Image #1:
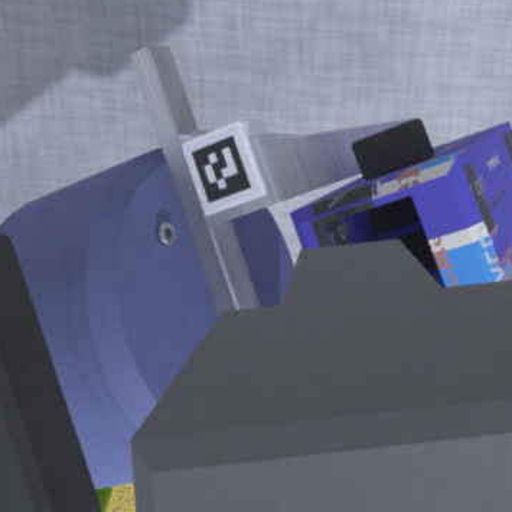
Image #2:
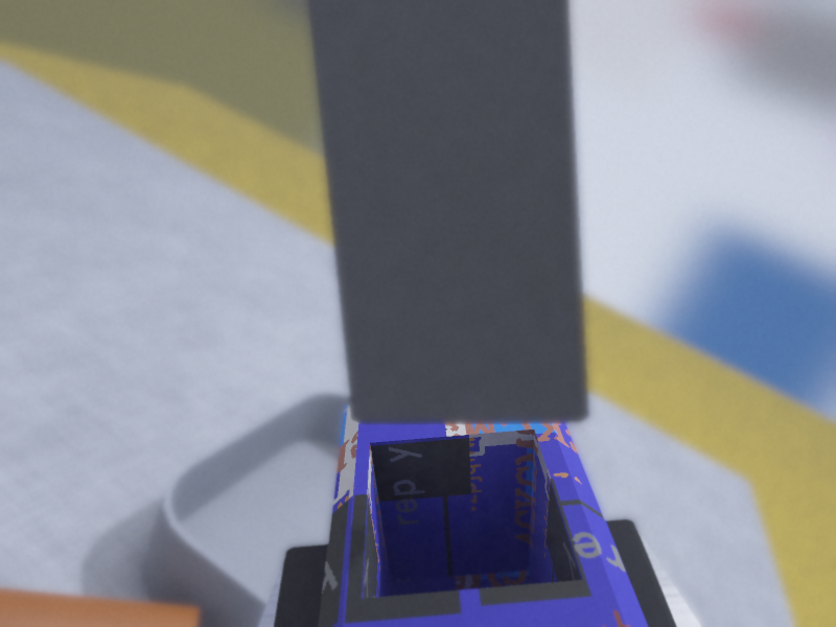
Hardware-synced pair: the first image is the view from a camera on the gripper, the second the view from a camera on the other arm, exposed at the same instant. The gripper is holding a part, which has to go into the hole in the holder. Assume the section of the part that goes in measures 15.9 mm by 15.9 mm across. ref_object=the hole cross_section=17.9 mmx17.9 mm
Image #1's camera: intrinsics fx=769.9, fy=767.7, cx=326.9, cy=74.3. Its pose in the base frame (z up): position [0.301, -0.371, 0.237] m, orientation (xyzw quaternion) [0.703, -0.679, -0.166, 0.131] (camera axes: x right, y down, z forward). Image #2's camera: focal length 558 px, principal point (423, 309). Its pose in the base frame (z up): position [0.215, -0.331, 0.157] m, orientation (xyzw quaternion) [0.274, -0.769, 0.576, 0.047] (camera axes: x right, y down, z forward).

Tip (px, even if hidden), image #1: (354, 294)
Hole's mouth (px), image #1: (383, 258)
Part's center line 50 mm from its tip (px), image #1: (372, 383)
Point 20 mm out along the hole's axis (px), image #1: (346, 291)
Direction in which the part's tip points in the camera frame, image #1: [0.00, 0.11, 0.99]
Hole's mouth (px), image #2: (460, 501)
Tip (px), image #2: (480, 392)
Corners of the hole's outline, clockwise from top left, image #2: (369, 442), (534, 429), (583, 579), (361, 598)
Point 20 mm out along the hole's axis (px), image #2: (452, 320)
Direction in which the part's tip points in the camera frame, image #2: [0.09, 0.99, 0.13]
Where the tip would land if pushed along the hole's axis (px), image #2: (482, 511)
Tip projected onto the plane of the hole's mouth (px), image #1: (379, 270)
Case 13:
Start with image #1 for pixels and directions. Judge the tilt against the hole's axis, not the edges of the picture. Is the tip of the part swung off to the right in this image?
No.
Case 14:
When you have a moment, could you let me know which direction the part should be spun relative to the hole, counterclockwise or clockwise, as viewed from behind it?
Counterclockwise
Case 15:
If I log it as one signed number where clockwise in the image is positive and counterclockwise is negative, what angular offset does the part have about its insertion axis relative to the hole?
14°
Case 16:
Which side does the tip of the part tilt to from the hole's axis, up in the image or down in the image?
Down
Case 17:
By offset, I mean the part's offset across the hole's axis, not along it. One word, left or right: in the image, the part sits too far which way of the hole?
left
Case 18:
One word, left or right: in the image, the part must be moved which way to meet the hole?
right
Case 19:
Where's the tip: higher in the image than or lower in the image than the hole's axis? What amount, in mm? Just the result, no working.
Lower, 2.3 mm
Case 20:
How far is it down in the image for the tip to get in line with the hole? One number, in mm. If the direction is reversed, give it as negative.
-2.3
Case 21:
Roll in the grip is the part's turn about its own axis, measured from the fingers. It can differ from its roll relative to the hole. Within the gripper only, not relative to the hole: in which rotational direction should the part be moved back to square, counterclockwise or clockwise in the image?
Clockwise
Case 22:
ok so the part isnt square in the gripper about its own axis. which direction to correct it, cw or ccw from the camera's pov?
cw
